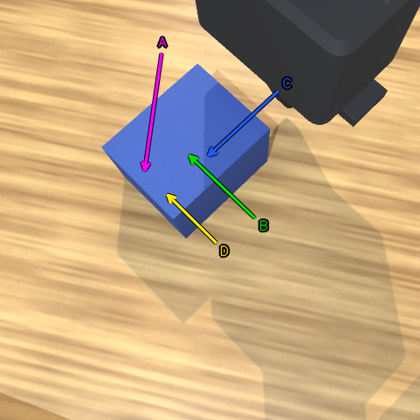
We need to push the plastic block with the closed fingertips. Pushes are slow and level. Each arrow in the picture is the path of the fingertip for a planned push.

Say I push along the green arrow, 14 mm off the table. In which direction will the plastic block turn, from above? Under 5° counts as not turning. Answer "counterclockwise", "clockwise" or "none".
none
